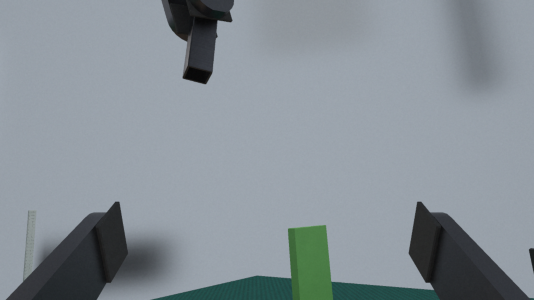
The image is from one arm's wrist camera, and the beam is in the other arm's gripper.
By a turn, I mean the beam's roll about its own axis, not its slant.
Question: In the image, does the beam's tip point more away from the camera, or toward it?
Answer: toward

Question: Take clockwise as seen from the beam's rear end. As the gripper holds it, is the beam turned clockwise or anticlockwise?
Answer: clockwise
